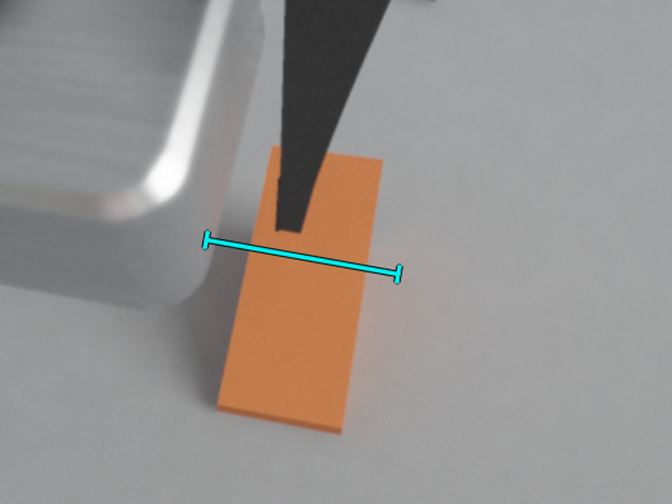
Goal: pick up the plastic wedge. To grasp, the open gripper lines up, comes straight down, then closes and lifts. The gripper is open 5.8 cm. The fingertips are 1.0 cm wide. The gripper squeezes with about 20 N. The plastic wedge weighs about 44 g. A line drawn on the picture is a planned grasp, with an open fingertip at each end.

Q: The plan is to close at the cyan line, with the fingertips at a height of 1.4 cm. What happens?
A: It's held firmly, and lifts cleanly.
